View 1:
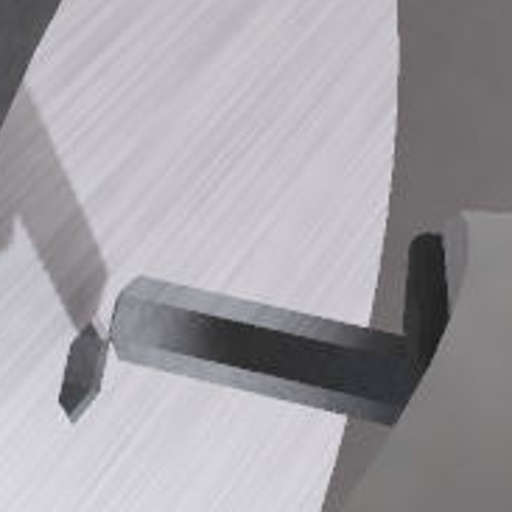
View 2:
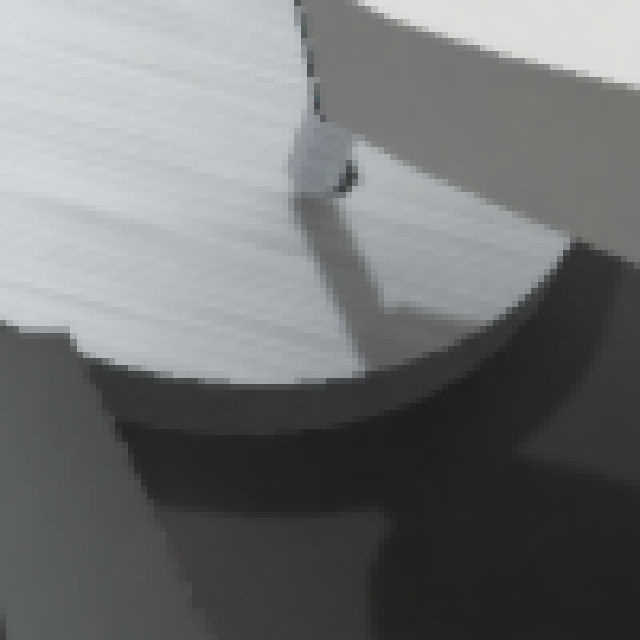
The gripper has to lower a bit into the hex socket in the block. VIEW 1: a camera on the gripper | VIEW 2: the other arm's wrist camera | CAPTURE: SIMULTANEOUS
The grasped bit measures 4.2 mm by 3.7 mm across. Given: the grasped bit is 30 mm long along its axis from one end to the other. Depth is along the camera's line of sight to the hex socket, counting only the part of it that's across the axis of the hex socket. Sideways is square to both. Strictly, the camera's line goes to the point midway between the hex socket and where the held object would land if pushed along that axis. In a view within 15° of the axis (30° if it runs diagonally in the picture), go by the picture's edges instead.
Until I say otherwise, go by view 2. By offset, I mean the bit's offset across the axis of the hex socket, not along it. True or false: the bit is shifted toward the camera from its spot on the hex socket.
True

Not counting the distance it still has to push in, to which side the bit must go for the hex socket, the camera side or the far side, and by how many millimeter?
To the far side, 2.8 mm.

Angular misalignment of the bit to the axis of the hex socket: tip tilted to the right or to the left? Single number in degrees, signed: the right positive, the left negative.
1

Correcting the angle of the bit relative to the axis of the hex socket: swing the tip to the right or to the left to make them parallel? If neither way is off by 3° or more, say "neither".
neither
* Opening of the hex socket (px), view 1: (85, 369)
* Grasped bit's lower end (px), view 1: (124, 316)
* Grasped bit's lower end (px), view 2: (311, 177)
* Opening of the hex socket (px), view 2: (329, 169)
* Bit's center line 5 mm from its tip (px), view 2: (326, 135)
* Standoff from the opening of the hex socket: 1.4 mm
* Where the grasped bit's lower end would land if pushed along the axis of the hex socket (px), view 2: (306, 189)
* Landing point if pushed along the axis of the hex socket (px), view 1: (97, 309)
